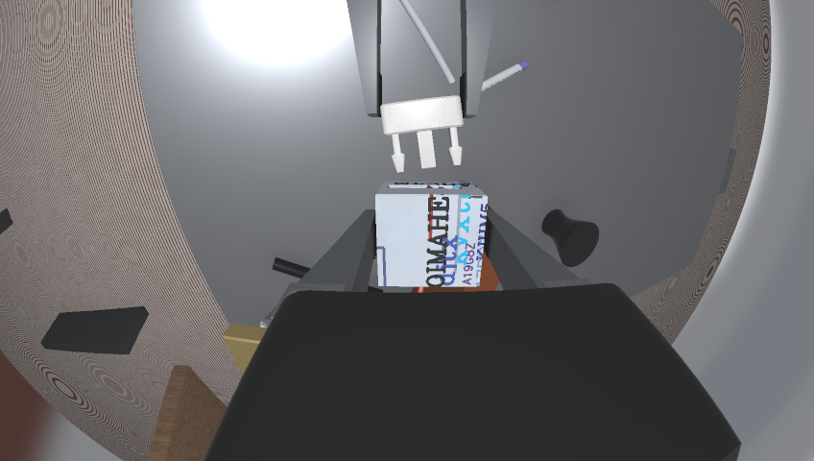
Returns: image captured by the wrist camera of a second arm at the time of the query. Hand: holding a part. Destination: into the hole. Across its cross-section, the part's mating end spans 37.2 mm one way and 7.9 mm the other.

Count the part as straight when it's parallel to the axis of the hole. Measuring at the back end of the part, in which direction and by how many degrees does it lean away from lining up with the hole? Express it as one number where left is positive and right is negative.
+8°

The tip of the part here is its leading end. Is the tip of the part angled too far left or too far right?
Too far right

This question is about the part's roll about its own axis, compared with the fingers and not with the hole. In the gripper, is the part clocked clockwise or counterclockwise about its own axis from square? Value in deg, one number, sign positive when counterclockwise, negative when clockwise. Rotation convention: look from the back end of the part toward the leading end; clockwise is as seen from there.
0

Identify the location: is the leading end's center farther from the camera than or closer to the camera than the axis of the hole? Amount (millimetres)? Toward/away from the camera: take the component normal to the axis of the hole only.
Hard to tell from this view: somewhere between 2.0 mm farther and 14.0 mm farther. I'd look again from closer, or from another side.

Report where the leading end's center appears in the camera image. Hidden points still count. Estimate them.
[428, 167]

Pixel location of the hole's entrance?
[424, 186]

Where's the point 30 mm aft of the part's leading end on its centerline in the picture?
[421, 111]

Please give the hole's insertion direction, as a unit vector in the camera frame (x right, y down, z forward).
[0.00, 0.94, 0.33]

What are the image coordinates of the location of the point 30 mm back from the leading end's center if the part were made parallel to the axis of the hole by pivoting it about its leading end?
[429, 110]

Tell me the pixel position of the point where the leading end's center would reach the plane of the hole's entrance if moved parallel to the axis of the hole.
[428, 183]
